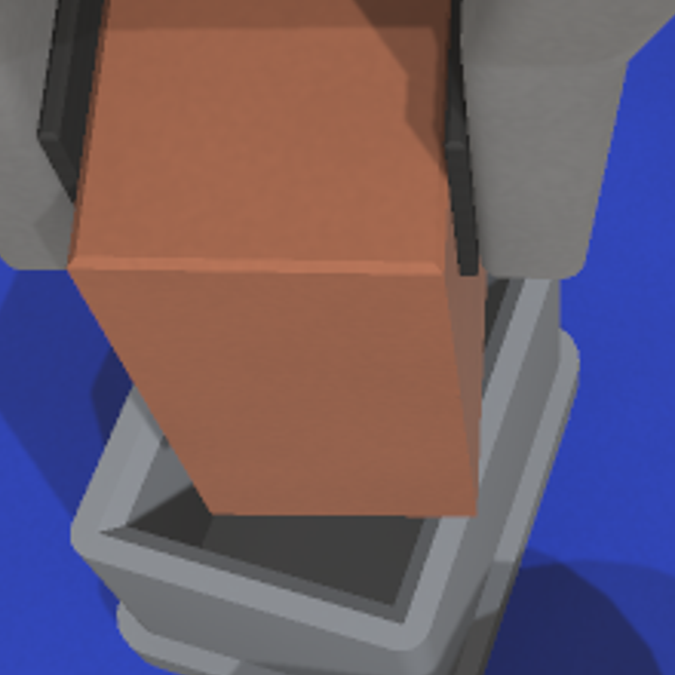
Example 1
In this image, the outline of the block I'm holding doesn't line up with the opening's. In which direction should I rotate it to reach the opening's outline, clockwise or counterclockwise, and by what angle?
Clockwise, 16.4°.
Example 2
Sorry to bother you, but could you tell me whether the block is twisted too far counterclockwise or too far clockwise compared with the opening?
Counterclockwise
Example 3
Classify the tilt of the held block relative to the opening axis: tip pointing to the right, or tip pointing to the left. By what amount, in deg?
0.0°
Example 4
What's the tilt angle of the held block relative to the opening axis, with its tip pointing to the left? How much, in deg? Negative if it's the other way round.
0.0
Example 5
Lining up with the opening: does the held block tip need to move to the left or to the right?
Left
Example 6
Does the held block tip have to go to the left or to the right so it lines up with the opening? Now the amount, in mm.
3.5 mm left
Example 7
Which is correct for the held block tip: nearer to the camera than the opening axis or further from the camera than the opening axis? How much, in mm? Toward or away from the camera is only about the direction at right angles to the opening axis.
0.0 mm
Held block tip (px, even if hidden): (357,344)
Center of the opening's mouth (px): (325,384)
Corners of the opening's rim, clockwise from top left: (264,186), (514,258), (392,602), (120,520)
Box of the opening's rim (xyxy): [120, 186, 514, 602]
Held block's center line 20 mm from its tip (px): (331,244)
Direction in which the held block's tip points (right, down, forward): [-0.06, 0.41, 0.91]
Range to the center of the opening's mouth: 16.3 cm
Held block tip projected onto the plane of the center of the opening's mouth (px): (365,372)
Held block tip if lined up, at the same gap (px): (316,356)
